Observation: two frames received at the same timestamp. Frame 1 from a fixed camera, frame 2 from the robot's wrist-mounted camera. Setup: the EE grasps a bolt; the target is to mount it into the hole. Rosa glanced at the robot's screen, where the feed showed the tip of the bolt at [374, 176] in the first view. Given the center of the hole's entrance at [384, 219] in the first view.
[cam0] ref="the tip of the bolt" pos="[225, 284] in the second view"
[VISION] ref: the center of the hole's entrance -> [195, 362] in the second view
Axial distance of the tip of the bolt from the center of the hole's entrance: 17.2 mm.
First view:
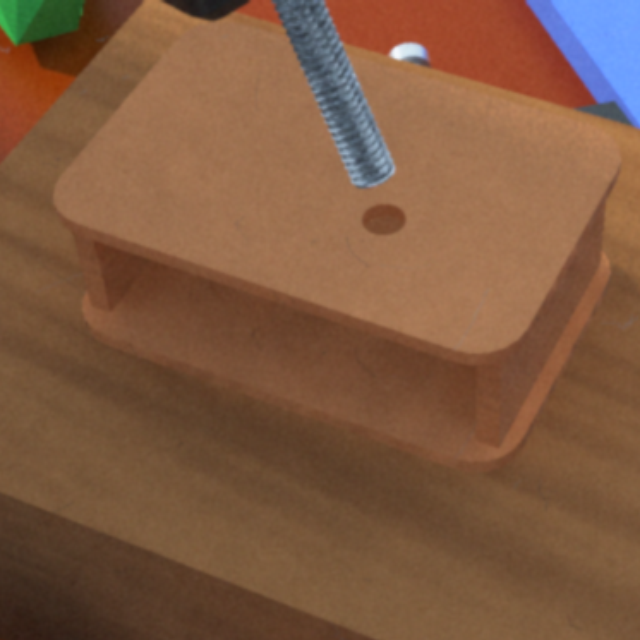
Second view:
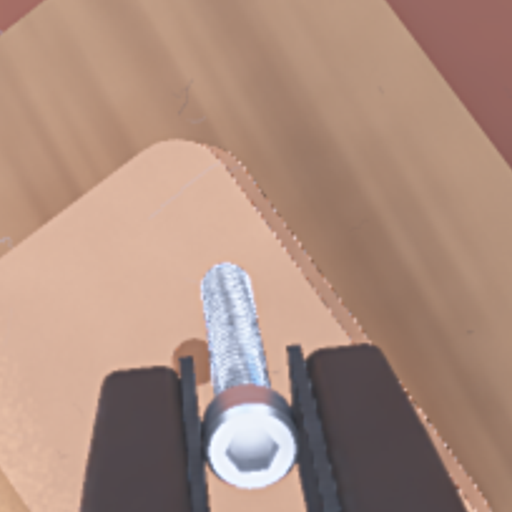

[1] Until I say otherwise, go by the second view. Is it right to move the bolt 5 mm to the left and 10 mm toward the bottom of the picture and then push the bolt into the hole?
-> No. Swing the bolt's rear end 10° to the left and 21° toward the top of the picture, pivoting on its tip. Then make that move, and slide it straight in.
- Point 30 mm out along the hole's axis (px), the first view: [373, 14]
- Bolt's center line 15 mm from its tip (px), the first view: [321, 54]
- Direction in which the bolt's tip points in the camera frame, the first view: [0.35, 0.74, 0.58]
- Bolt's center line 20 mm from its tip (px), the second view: [240, 379]
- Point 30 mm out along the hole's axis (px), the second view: [148, 397]
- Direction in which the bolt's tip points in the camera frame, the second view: [0.01, -0.38, 0.93]
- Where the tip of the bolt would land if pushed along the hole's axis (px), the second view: [244, 275]
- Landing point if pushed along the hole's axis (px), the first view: [381, 287]
